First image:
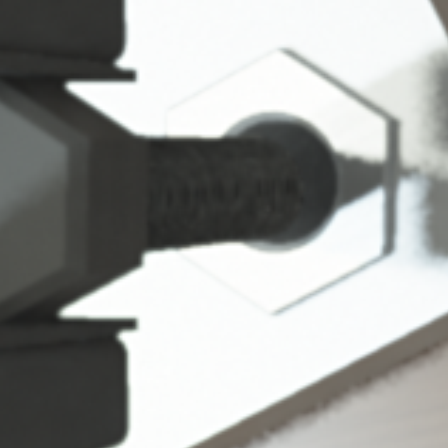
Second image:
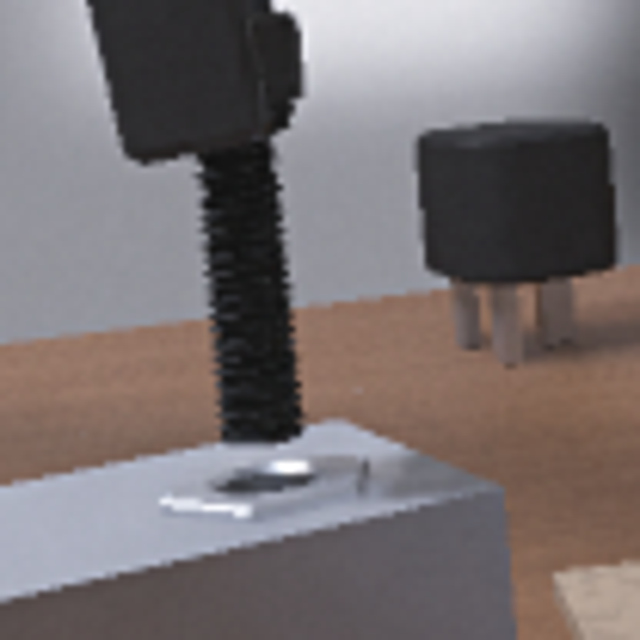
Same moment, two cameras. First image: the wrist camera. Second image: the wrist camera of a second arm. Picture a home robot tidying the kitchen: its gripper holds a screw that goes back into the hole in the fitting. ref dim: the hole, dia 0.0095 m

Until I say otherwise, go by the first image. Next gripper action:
It's lined up and straight, so slide it straight in.
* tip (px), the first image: [253, 188]
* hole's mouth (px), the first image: [273, 182]
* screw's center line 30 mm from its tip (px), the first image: [46, 198]
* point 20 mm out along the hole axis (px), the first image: [154, 187]
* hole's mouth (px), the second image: [266, 477]
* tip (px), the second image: [262, 437]
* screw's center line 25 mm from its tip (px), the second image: [237, 162]
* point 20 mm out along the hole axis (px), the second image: [246, 259]
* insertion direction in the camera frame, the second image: [0.09, 0.99, 0.06]
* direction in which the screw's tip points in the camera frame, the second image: [0.09, 0.99, 0.06]
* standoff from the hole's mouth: 3.8 mm
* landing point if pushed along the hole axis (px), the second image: [266, 479]
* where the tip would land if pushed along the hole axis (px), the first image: [274, 187]
